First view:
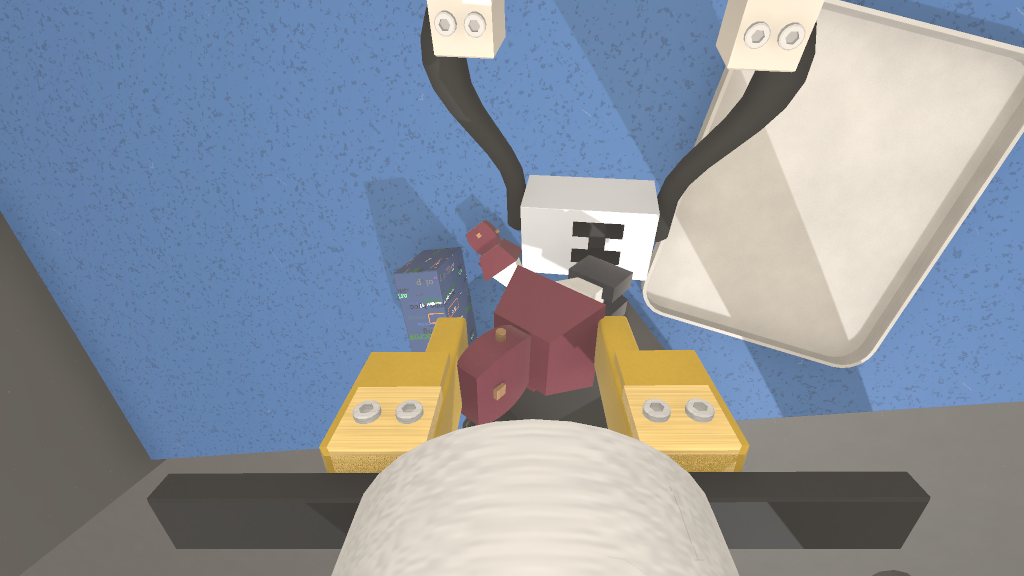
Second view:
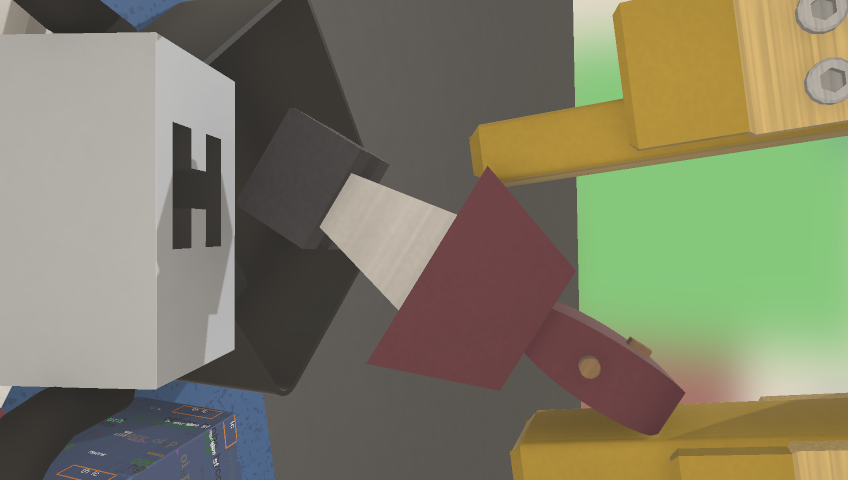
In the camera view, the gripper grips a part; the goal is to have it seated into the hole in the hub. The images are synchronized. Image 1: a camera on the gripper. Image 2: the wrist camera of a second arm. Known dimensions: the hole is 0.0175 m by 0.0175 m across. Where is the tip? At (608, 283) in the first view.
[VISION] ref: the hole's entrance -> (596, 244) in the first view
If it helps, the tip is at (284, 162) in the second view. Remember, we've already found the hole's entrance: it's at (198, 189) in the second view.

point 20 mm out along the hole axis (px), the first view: (595, 279)
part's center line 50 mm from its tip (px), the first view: (515, 358)
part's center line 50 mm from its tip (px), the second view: (550, 331)
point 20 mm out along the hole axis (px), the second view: (330, 189)
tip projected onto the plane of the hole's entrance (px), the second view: (222, 162)
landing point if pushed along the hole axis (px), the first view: (608, 265)
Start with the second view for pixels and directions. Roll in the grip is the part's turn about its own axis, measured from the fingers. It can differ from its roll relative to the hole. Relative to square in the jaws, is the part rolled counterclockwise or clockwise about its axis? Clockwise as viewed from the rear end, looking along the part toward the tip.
clockwise
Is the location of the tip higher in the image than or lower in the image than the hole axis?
higher
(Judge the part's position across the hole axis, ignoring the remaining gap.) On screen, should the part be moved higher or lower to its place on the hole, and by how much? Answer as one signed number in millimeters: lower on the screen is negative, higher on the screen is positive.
-4.2 mm
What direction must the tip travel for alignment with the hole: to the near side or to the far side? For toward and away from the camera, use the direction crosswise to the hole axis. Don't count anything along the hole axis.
near side
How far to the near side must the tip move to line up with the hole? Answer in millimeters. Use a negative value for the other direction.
+9.6
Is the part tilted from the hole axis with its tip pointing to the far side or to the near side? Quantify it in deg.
far side, 11°
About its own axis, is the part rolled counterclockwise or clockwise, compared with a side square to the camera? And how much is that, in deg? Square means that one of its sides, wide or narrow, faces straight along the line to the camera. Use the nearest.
counterclockwise, 6°
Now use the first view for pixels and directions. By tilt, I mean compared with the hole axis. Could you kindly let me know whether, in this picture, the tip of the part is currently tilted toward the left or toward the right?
The tip is tilted toward the right.
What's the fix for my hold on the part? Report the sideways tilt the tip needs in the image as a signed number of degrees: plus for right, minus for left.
-30°
